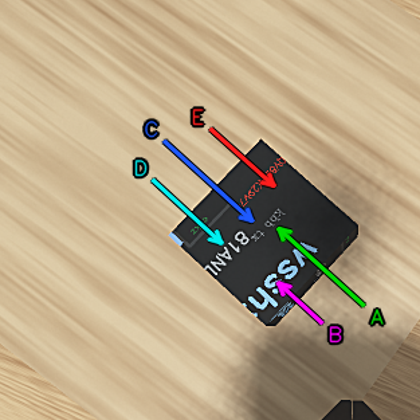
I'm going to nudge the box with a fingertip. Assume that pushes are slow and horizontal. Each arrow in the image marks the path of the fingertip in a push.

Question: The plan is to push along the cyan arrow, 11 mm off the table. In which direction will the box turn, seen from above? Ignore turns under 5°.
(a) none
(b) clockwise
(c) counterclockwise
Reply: c
